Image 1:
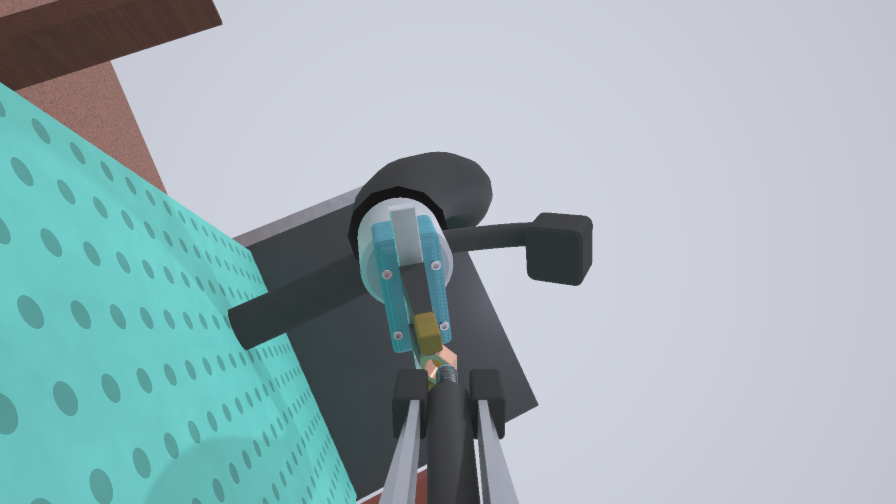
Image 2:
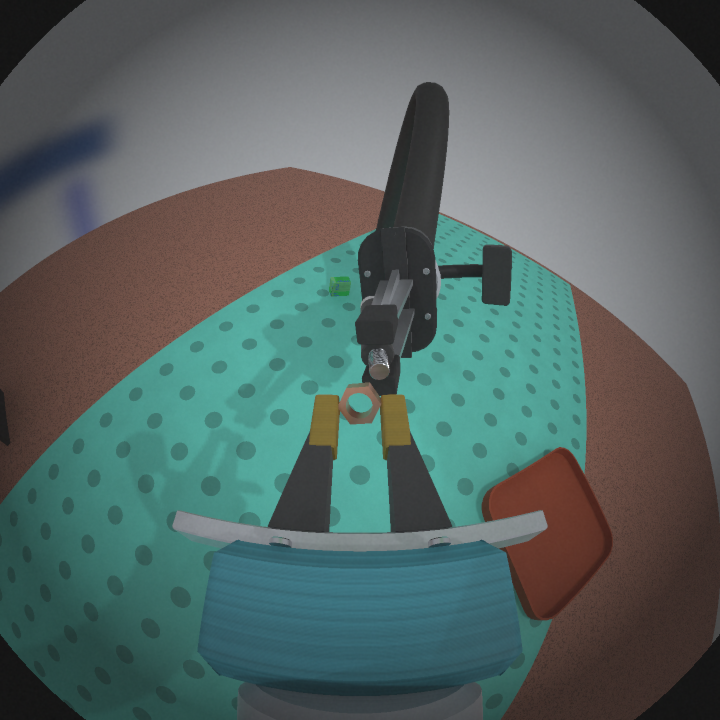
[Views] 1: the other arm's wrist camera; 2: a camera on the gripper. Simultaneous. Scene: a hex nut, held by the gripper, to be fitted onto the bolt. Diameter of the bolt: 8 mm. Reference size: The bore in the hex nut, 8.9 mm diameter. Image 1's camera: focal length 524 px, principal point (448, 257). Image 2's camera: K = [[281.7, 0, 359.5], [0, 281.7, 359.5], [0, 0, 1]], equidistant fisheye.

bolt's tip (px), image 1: (446, 372)
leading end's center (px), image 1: (435, 369)
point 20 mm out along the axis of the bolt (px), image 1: (444, 340)
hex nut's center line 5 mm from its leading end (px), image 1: (440, 362)
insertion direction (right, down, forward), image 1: [0.04, 0.44, -0.90]
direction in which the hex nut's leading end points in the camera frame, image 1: [-0.35, 0.36, -0.86]
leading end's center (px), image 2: (361, 400)
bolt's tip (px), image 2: (379, 371)
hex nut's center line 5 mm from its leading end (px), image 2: (359, 404)
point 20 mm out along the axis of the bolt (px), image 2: (383, 404)
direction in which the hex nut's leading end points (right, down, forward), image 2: [0.10, -0.13, 0.99]
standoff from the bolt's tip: 11.6 mm
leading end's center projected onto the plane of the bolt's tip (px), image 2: (360, 382)
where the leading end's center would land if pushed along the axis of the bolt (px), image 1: (435, 389)
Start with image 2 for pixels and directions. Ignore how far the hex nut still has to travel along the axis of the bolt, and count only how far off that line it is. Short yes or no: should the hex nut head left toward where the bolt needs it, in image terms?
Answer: No
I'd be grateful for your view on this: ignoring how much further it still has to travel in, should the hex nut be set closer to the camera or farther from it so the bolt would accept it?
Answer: closer
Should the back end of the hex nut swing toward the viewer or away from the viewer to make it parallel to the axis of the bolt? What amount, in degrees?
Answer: away, 22.5°
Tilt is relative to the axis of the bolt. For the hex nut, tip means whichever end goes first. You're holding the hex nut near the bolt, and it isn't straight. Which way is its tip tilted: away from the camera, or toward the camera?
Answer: away
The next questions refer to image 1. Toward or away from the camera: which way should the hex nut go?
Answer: Toward the camera
